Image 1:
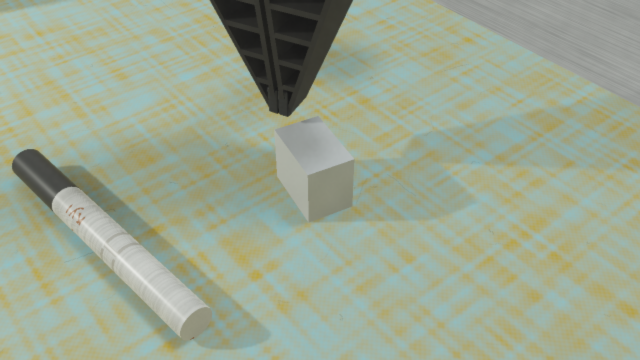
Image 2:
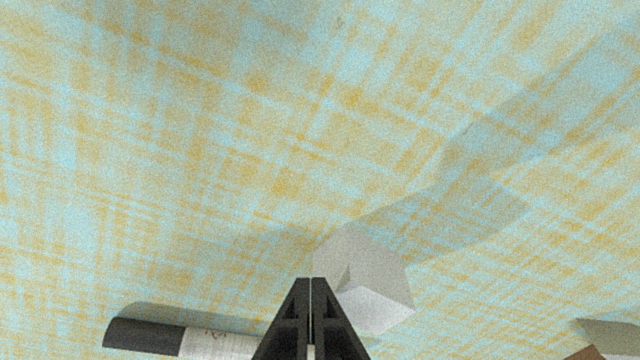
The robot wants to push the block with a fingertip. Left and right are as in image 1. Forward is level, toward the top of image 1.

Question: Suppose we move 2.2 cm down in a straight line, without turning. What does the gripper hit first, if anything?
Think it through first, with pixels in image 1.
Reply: Path of the gripper's tip: (288, 103) to (290, 137)
Height above the table: 3.5 cm to 1.3 cm
After 0.7 cm, a finger hits the block at (290, 124).
Answer: The block
